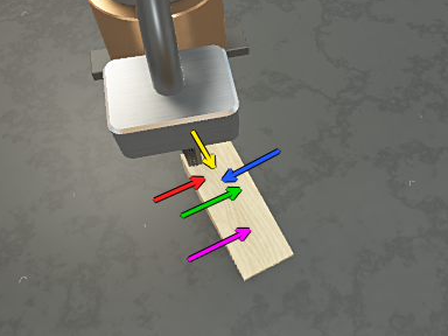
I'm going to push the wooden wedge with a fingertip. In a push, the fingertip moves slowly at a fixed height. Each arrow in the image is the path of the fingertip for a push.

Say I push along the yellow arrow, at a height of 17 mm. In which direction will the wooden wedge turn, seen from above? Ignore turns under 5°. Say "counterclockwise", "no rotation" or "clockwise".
no rotation
